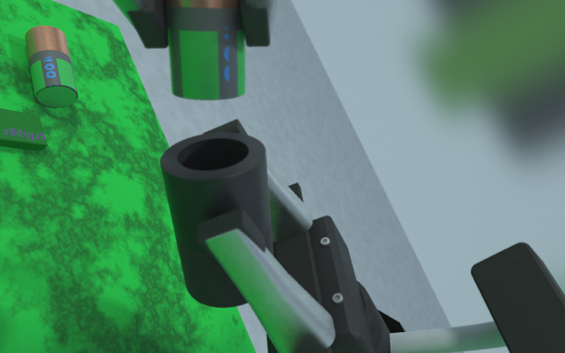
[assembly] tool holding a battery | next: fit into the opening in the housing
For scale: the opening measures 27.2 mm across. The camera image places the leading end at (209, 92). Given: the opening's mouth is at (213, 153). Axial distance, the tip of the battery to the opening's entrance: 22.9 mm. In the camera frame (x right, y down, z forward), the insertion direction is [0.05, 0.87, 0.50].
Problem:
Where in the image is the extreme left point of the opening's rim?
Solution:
(177, 157)
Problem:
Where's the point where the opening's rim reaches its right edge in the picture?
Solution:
(248, 148)
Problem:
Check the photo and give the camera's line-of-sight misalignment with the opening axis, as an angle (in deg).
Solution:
64.0 degrees
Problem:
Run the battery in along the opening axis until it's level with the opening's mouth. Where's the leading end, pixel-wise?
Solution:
(216, 150)
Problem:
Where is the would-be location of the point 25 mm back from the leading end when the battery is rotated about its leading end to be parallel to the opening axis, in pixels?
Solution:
(199, 19)
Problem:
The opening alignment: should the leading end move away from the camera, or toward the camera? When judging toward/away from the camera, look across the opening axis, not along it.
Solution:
Toward
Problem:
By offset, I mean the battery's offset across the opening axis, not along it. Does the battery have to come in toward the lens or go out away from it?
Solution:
in
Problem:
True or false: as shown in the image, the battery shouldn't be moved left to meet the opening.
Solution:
False
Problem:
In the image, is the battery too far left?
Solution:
No
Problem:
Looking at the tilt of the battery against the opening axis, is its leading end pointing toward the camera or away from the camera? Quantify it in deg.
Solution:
Toward, 6.4 degrees
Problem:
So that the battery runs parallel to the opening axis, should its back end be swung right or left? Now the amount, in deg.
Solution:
Left, 5.5 degrees
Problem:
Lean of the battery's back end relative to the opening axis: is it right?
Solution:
Yes
